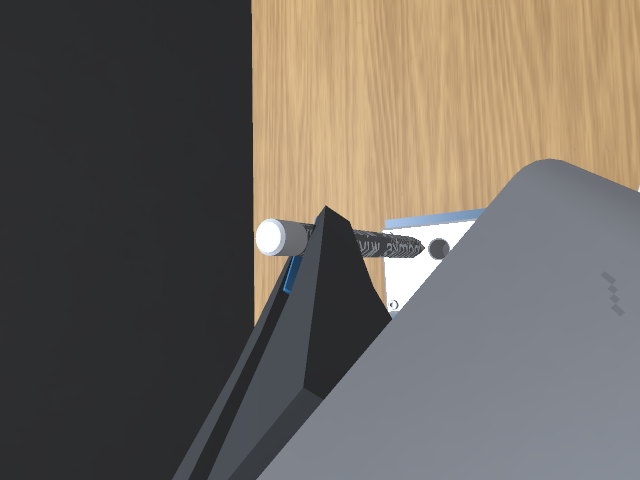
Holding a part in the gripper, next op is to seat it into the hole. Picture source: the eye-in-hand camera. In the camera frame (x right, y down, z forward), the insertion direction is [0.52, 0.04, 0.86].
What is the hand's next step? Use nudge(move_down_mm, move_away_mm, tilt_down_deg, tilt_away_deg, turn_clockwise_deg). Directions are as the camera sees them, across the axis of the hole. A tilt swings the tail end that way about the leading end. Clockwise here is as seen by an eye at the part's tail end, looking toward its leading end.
nudge(-0.1, 0.1, 0, 0, 0)
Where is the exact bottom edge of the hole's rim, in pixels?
(438, 259)
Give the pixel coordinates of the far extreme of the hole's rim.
(429, 248)
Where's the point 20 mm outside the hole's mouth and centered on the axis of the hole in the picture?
(427, 248)
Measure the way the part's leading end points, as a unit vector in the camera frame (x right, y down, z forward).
[0.52, 0.04, 0.85]
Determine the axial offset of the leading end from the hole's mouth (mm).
26.0 mm
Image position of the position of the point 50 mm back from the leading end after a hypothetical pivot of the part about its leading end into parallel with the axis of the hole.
(387, 245)
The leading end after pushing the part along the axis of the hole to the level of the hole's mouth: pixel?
(439, 249)
